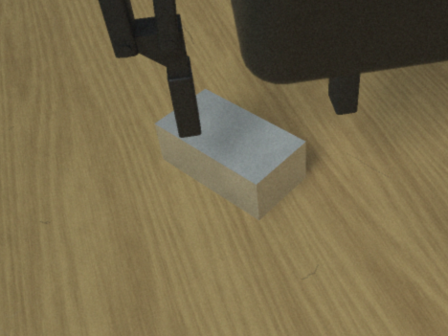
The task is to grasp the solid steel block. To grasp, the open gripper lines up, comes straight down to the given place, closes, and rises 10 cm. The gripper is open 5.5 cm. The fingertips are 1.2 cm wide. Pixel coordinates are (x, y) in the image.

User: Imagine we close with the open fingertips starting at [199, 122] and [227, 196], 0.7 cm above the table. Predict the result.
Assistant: A finger hits the solid steel block on the way in.
